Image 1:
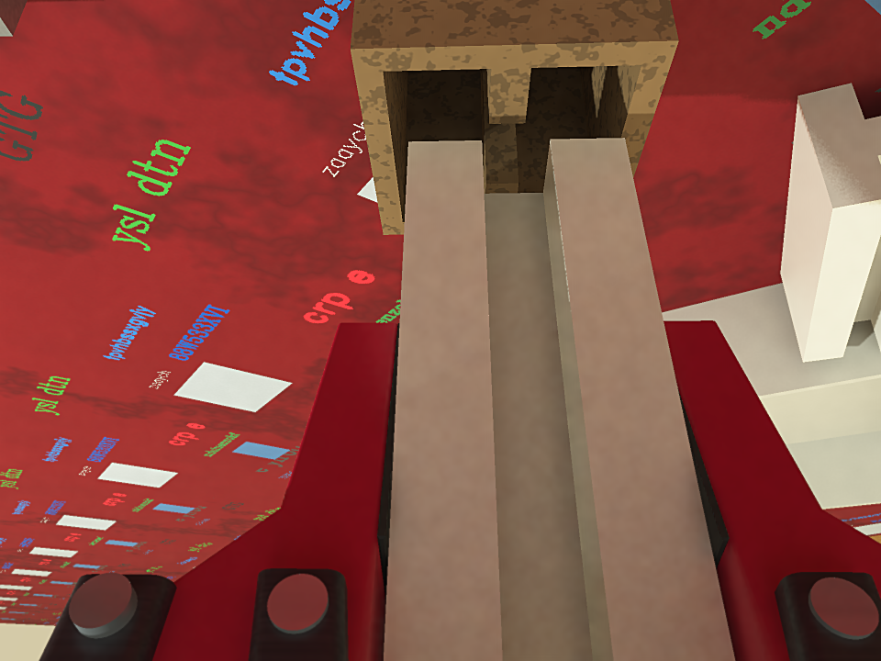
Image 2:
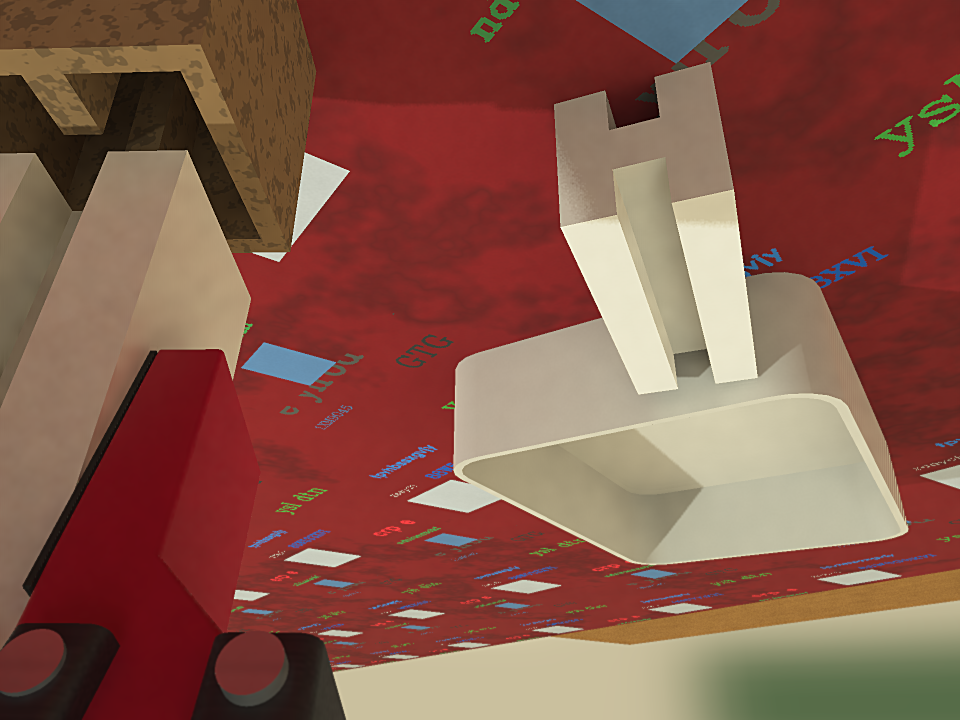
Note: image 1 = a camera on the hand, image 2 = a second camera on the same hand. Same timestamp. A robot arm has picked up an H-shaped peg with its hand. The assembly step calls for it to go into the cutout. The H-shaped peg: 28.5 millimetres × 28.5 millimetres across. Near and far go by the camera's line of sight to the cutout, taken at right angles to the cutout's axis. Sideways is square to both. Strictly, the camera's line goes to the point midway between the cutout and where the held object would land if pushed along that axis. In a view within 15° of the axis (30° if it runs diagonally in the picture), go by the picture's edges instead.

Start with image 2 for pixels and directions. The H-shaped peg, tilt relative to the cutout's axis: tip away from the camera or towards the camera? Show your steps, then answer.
Tip at (119, 234)
30 mm back along its center line: (48, 426)
If it were straight, that would be at (64, 440)
The difference has a component of 9.0 px towards the camera
At about 2.78 px/mm, that's 9.0 / 2.78 = 3.2 mm
Its rear end leans asin(3.2 / 30) = 6° that way, so its tip points away from the camera
=> Away
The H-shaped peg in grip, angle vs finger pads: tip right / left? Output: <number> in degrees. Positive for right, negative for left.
0
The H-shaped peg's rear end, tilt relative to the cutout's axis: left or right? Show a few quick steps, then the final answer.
Tip at (119, 234)
30 mm back along its center line: (48, 426)
If it were straight, that would be at (64, 440)
The difference has a component of 19.5 px left
At about 9.61 px/mm, that's 19.5 / 9.61 = 2.0 mm
Its rear end leans asin(2.0 / 30) = 4° that way, so its tip points right
=> Left
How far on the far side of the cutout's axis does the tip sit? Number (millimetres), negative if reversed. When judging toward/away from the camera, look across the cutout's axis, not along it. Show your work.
Image 2: tip at (119, 234), cutout at (107, 169)
Image 1: tip at (509, 215), cutout at (504, 155)
Let g be the gap along the axis, d the offset away from image 2's camera, and s the offset to the right in image 2
s ≈ 3.6 mm
In image 2 it looks 7.9 mm out along the axis: 0.81 g + 0.59 d - 0.01 s = 7.9
In image 1 it looks 0.4 mm across the axis (right is positive): -0.61 d + 0.79 s = 0.4
Solving: g = 6.9 mm, d = 4.0 mm
=> +4.0
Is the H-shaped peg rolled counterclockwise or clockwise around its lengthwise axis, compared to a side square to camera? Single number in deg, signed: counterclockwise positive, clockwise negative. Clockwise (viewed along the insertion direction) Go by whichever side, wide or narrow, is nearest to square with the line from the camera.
+34
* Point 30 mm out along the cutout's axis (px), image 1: (513, 338)
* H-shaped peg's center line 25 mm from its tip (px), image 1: (519, 357)
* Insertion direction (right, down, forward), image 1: [0.01, -0.89, 0.46]
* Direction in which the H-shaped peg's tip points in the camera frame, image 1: [0.01, -0.82, 0.57]
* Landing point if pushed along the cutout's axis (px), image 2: (130, 194)
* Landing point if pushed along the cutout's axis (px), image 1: (508, 178)
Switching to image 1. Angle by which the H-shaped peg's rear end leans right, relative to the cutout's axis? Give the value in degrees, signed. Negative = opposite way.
+1
